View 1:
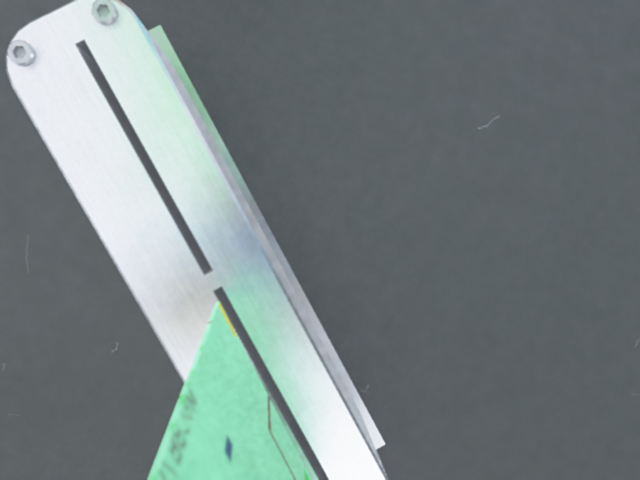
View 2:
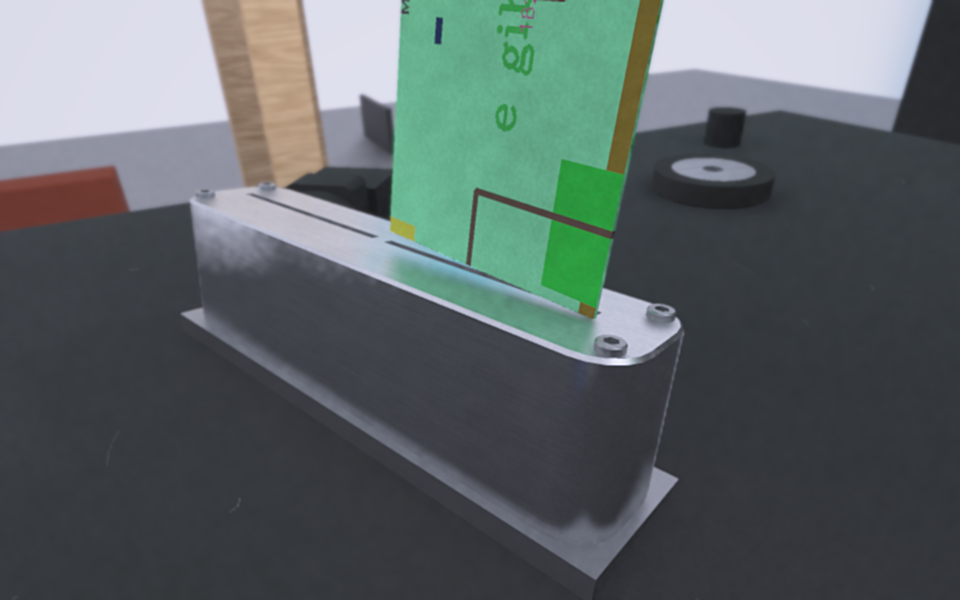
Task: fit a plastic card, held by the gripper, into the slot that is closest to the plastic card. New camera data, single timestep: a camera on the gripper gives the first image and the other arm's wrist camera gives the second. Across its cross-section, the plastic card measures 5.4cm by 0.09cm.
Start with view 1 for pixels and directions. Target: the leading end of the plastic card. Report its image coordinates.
x=272, y=406
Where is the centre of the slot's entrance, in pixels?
x=276, y=394
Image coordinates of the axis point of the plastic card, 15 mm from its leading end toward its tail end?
x=273, y=442
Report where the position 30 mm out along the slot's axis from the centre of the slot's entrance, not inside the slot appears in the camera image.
x=277, y=463
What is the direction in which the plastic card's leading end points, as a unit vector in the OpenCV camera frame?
[-0.11, -0.12, 0.99]
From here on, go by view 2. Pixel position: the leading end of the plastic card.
x=479, y=269
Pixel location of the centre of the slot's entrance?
x=478, y=272
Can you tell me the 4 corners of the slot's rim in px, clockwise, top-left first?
x=383, y=242, x=391, y=240, x=601, y=312, x=595, y=315
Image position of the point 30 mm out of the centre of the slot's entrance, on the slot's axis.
x=490, y=119
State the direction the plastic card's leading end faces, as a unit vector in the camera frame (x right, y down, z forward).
[-0.11, 0.91, 0.41]
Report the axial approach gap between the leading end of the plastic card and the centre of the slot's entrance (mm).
1.6
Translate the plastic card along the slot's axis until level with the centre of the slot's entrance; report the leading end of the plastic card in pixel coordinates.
x=478, y=277
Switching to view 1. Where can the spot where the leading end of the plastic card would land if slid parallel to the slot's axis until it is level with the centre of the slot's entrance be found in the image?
x=272, y=404
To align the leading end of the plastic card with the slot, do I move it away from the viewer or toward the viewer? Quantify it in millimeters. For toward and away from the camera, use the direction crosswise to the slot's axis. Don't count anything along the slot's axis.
2.3 mm toward
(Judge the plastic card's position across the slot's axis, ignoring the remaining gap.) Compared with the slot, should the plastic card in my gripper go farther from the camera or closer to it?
It should go closer to the camera.
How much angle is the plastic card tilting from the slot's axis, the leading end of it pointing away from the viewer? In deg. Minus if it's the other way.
-3
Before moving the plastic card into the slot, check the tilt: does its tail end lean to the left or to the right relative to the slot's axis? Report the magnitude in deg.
1° right
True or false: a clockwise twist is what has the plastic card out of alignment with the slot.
True
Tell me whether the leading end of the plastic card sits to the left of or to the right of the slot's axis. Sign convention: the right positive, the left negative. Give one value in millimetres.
-1.0
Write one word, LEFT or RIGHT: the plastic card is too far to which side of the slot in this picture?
LEFT
